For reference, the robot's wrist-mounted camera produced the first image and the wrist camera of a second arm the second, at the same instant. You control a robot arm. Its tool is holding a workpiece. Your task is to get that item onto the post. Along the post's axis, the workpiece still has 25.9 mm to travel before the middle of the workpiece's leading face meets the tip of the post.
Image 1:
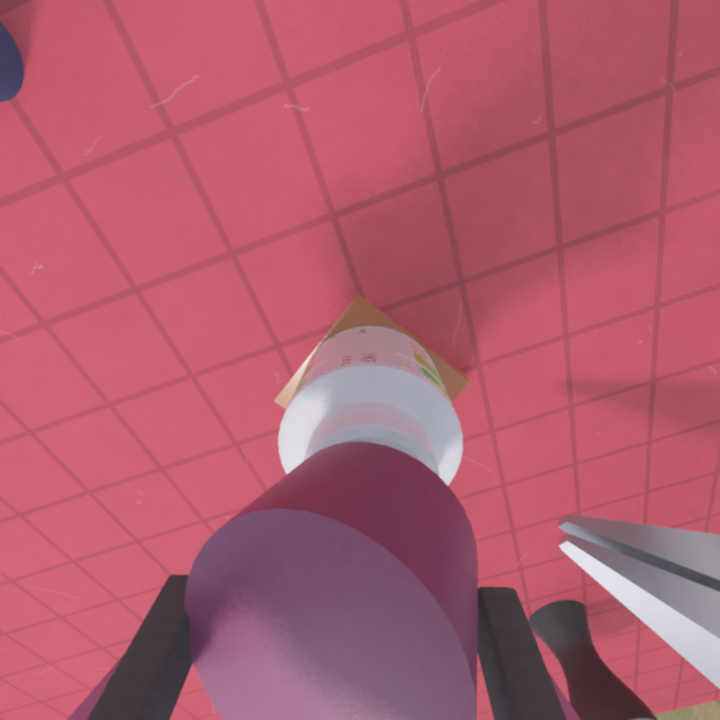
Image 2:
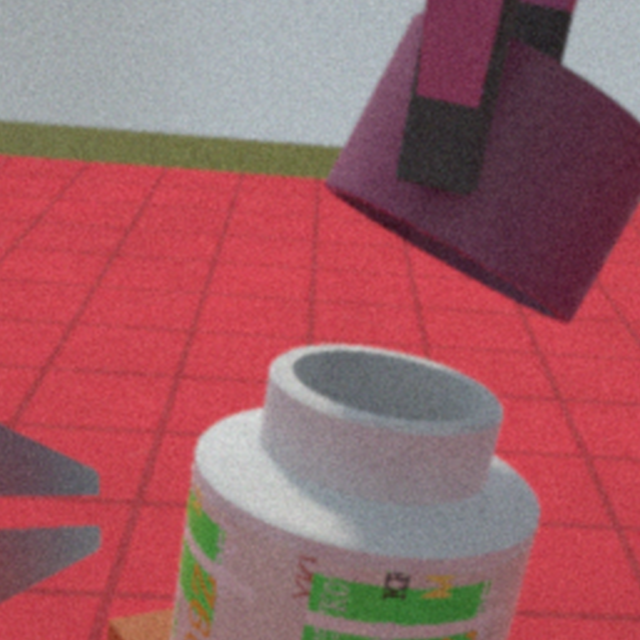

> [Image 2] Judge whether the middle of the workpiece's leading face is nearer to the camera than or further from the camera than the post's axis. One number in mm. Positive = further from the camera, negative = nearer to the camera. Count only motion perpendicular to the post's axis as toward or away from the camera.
-1.2

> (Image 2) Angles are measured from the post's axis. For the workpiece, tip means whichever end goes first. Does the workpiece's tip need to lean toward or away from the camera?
It needs to lean away from the camera.

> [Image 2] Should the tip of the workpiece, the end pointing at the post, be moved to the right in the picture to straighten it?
Yes

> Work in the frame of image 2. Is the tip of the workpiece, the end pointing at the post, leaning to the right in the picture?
No
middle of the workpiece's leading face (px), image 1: [369, 541]
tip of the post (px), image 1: [369, 485]
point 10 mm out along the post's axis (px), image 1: [369, 509]
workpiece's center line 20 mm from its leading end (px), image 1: [338, 603]
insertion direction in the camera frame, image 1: [0.03, -0.37, 0.93]
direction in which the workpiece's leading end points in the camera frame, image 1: [0.32, -0.11, 0.94]
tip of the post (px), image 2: [388, 383]
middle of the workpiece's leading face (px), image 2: [447, 256]
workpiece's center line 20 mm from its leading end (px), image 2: [502, 155]
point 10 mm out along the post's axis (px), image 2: [398, 333]
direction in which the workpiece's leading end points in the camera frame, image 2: [-0.48, 0.86, 0.14]
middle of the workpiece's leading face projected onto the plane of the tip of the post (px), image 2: [417, 391]
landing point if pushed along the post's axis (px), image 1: [369, 470]
